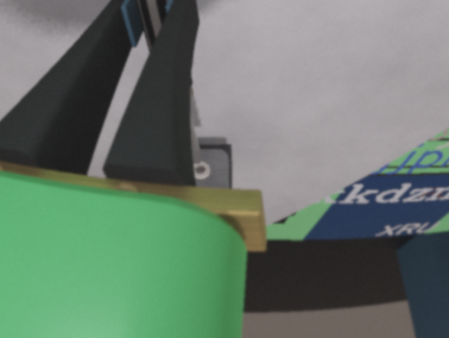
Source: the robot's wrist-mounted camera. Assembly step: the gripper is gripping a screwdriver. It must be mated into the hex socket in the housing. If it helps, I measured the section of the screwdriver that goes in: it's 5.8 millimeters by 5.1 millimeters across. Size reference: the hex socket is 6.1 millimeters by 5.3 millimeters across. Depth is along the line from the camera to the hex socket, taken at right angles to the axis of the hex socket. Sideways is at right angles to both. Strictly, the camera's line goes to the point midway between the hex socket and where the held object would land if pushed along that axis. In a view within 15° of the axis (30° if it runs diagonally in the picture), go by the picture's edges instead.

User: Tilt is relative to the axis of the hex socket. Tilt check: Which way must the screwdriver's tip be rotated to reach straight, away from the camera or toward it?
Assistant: The tip must be rotated 4.8° away from the camera.

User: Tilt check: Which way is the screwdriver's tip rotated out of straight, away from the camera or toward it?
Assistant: The tip is rotated 4.8° toward the camera.

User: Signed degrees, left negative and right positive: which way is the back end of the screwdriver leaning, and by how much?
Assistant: -1.5°
